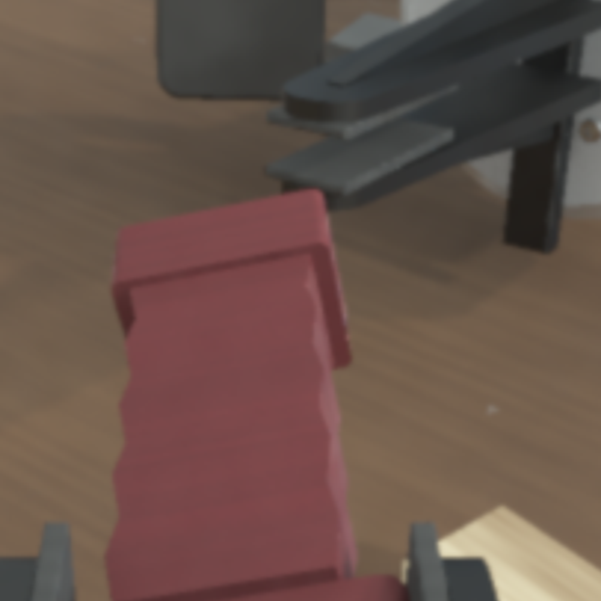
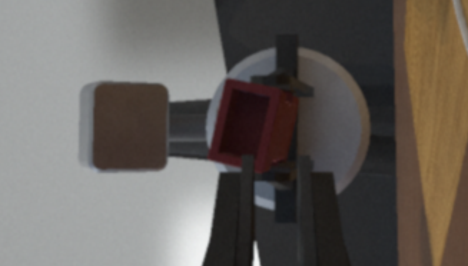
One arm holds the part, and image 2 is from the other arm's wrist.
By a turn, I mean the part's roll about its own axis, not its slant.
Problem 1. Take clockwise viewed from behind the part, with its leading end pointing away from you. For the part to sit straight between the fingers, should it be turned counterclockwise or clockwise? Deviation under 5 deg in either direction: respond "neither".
Clockwise

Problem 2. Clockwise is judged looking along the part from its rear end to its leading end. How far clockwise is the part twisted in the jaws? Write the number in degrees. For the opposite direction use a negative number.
-12

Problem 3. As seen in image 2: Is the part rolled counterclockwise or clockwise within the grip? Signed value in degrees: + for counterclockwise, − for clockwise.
-12
